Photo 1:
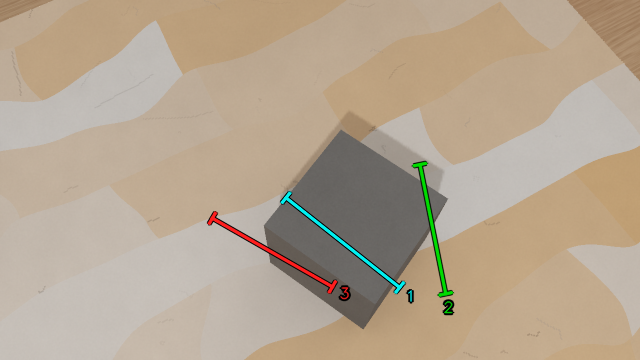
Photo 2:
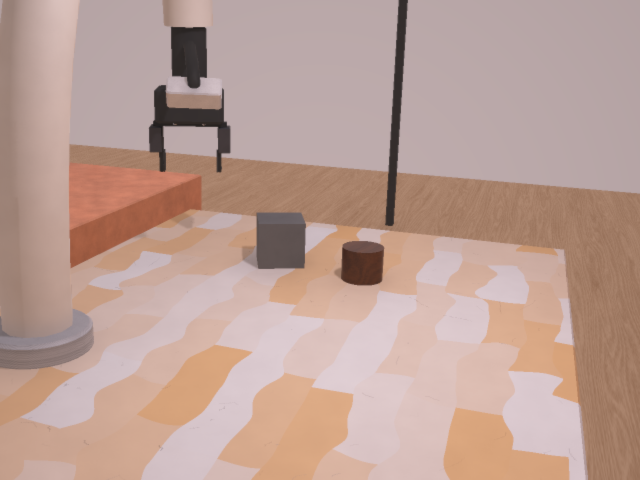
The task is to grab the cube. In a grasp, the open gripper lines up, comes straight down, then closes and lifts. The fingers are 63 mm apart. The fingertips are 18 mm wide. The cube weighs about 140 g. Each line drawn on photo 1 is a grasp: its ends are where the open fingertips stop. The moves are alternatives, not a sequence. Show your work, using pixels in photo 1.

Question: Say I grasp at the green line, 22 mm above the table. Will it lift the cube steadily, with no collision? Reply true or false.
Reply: Open fingertips: [419, 164] and [445, 293]
Way in: clear.
The fingers overlap it by 32 mm from their tips.
They meet a corner or a slope.
That's too steep for friction to hold.
Answer: false

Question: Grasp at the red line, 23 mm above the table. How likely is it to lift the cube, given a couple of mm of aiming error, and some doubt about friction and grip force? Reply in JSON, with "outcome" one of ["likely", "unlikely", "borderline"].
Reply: Open fingertips: [212, 218] and [332, 286]
Way in: a finger hits the cube at [349, 251].
Answer: {"outcome": "unlikely"}
